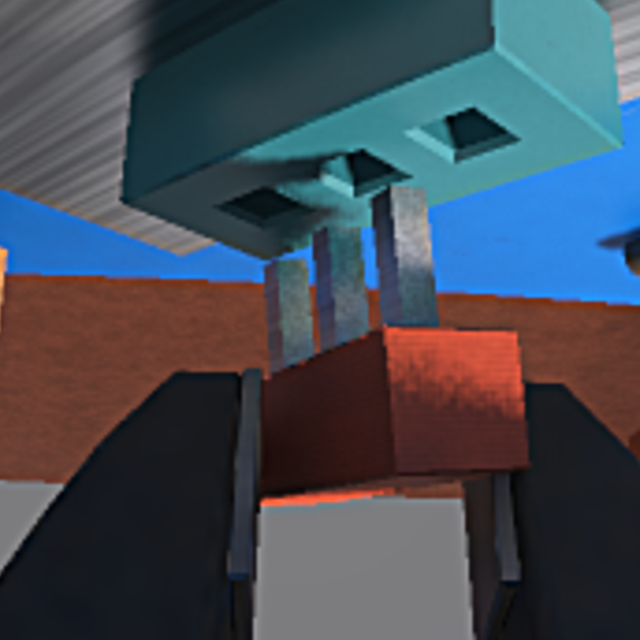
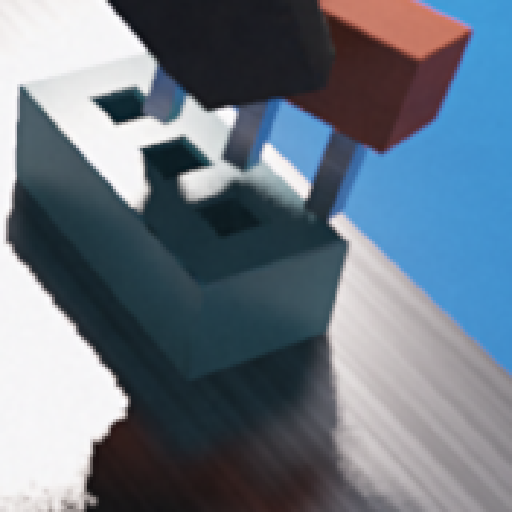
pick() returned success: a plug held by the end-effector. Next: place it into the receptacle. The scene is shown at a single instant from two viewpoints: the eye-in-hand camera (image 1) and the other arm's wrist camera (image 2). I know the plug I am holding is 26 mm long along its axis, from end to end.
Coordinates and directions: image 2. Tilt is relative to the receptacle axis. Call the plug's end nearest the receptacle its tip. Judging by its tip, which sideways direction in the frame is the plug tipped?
Left
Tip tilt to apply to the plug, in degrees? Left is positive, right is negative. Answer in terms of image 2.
-7°
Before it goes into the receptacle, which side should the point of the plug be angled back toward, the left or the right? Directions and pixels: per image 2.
It should be angled back toward the right.
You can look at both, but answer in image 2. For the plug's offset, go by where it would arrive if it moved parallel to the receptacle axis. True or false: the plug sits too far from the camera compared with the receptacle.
False
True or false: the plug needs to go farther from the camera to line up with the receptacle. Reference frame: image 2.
True
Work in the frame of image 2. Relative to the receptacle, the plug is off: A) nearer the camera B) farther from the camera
A
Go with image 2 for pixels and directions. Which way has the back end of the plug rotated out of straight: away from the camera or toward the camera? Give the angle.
Away from the camera, 5°
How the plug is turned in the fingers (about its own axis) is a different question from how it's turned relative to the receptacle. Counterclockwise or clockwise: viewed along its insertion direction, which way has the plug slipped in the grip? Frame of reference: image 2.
It has slipped clockwise in the grip.
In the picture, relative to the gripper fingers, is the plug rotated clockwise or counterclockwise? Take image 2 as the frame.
It's rotated clockwise.
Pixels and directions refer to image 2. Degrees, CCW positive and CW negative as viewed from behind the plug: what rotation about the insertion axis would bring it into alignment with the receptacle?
-21°
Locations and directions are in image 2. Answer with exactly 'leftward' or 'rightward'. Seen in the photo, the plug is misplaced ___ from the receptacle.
rightward
